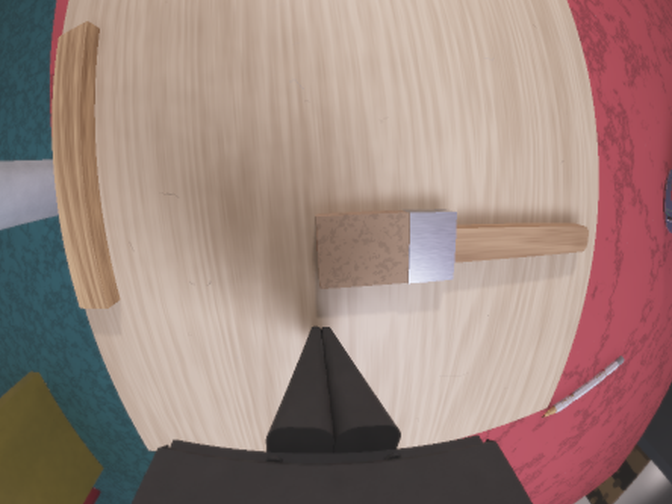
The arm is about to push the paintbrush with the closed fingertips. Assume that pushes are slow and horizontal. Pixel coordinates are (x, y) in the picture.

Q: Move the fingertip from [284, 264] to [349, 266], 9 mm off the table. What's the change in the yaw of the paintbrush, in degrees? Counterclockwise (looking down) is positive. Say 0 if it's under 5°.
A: 0
